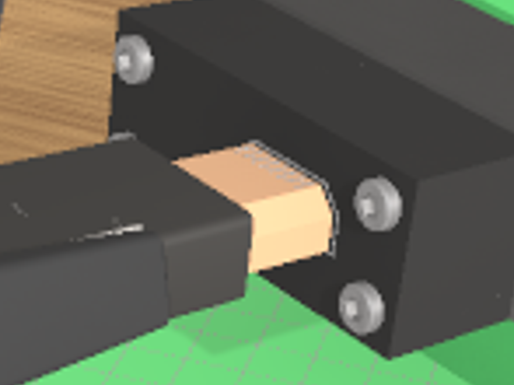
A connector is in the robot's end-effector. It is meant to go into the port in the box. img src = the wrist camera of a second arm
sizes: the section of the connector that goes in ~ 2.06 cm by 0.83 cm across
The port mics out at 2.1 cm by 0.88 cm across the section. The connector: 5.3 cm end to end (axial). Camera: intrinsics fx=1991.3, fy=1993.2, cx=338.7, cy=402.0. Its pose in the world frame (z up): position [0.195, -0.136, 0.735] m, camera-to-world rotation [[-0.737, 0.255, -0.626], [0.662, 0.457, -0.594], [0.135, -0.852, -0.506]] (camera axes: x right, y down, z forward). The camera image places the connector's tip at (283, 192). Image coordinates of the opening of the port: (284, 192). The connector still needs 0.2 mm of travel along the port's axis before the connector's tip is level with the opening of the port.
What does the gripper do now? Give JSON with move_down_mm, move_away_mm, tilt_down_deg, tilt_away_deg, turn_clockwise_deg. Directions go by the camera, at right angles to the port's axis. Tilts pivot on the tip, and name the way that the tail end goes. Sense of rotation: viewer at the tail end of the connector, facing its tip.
{"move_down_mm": 0.1, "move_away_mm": -0.1, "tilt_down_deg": 0, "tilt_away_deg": 0, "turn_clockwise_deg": 0}
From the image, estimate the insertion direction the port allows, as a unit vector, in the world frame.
[-1.00, 0.00, 0.00]
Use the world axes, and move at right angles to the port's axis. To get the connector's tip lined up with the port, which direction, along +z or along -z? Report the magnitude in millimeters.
0.0 mm
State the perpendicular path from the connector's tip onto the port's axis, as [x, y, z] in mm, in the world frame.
[0.0, 0.1, 0.0]
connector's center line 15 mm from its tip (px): (196, 213)
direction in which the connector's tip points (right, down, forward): [0.74, -0.25, 0.62]
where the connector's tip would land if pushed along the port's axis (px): (284, 191)
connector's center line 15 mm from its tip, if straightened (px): (196, 213)
